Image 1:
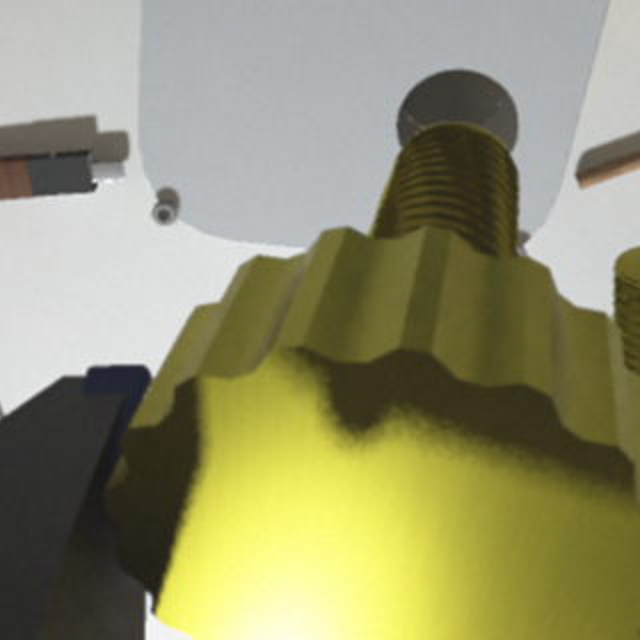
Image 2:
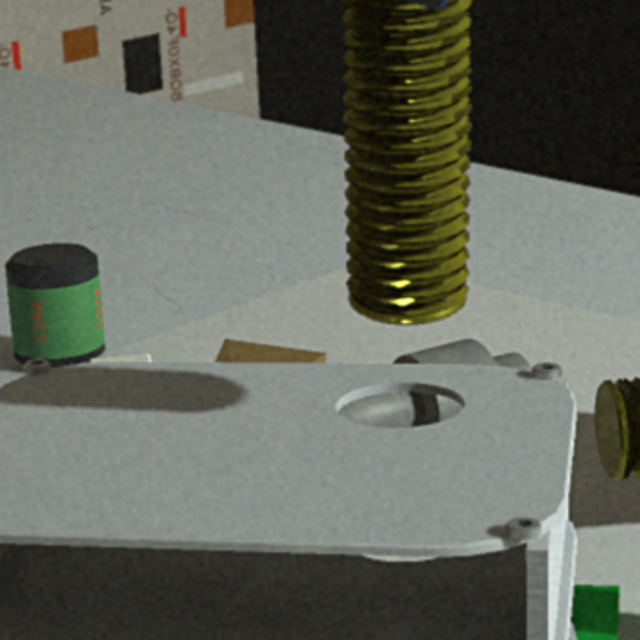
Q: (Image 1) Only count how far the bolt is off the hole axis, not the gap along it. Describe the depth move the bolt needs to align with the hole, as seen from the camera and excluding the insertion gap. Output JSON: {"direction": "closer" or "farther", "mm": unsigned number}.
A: {"direction": "closer", "mm": 1.4}
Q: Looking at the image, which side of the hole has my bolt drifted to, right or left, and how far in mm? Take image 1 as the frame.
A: Left, 1.8 mm
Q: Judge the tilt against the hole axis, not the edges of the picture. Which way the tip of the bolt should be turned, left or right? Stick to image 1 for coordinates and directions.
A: It should be turned to the left.
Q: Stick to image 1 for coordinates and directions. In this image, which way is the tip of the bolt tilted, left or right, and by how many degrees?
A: Right, 8 degrees
